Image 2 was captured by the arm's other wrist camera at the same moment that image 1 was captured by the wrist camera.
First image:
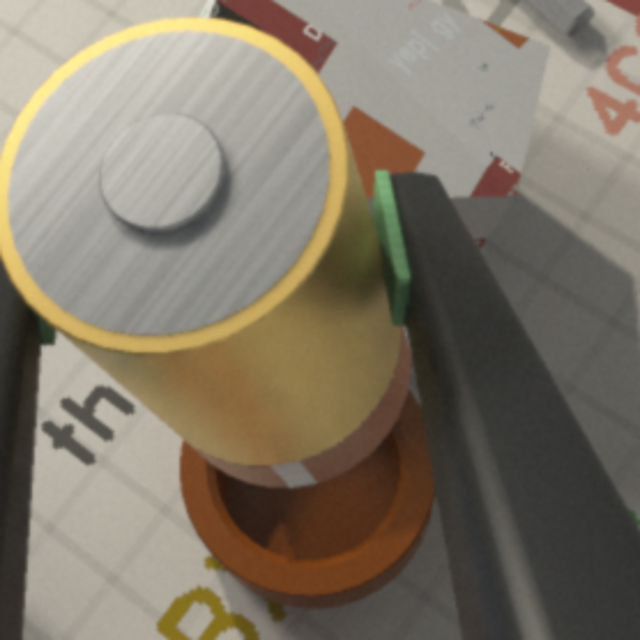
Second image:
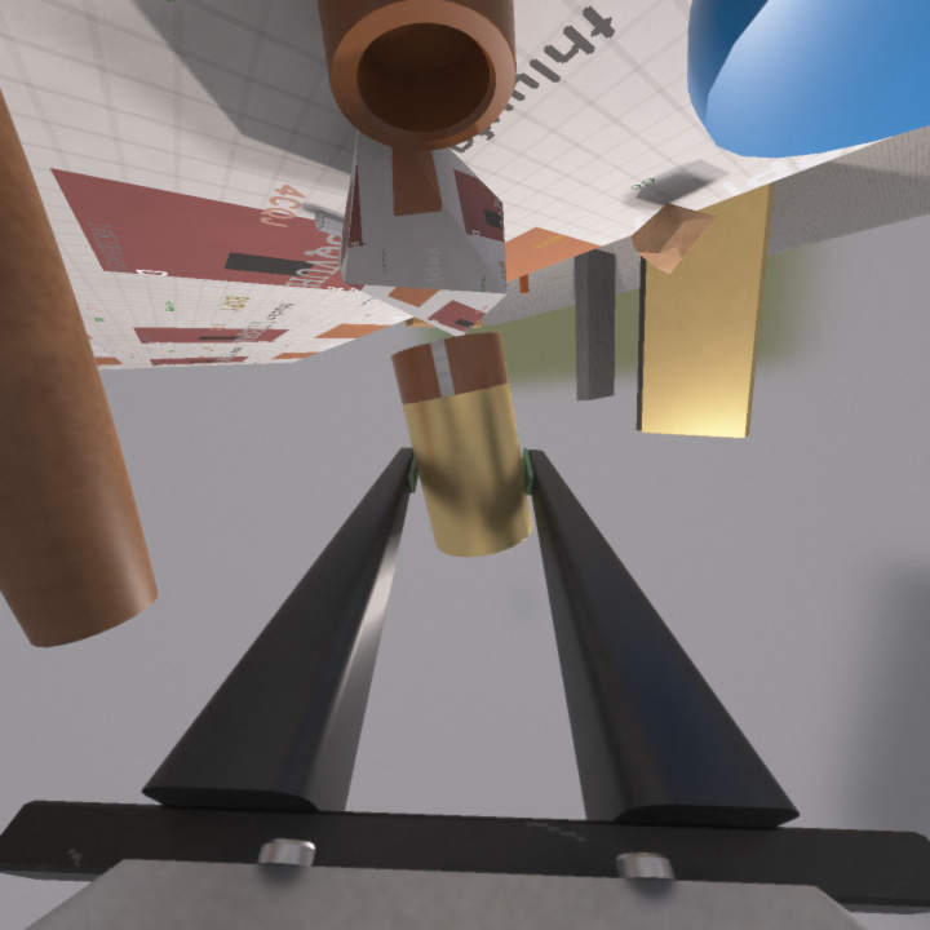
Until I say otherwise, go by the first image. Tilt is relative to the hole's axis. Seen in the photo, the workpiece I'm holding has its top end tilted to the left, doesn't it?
Yes
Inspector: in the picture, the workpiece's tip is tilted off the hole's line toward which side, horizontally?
Right
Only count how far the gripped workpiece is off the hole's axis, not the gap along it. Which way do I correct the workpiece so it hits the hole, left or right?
left
